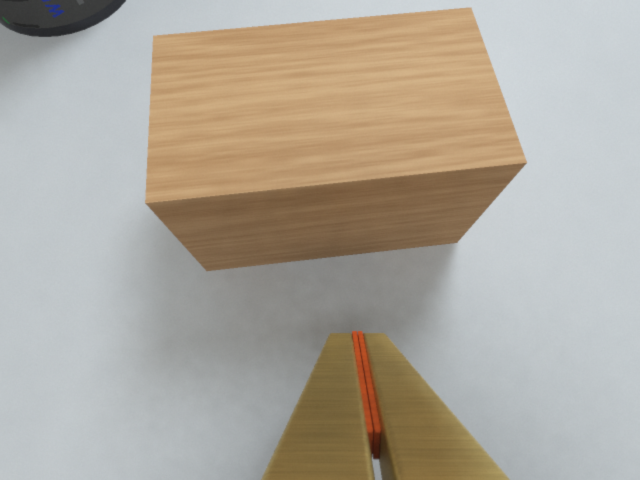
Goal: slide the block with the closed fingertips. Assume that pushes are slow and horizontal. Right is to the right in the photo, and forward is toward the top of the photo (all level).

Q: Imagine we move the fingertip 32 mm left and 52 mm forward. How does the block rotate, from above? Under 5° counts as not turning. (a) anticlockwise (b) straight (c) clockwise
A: c

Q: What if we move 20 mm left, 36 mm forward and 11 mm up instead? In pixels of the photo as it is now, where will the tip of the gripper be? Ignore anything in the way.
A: (287, 211)

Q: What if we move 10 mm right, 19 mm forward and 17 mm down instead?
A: (378, 291)

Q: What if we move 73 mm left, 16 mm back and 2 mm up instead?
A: (80, 402)

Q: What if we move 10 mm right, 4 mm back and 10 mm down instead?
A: (387, 361)
